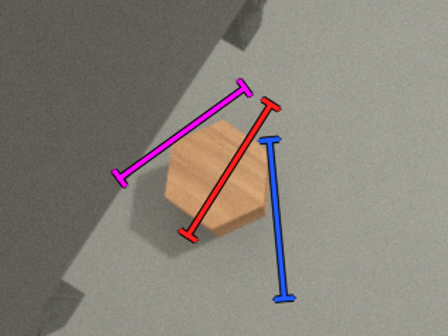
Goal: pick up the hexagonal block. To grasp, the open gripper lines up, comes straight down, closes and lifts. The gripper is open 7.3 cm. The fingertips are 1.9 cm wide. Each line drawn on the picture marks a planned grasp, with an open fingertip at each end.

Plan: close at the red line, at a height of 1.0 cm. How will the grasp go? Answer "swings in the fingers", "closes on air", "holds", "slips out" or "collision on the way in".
holds
